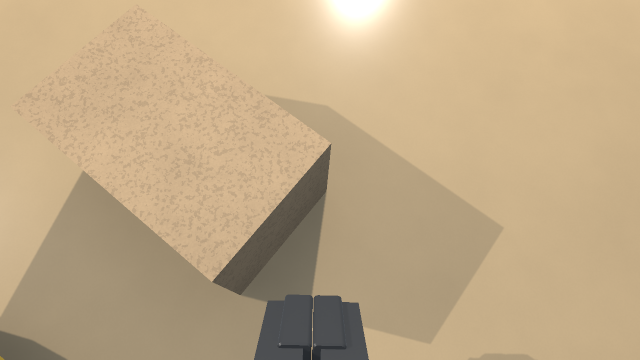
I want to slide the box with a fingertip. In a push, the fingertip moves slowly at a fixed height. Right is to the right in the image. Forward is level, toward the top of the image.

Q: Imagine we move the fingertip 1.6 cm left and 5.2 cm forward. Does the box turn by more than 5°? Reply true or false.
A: true
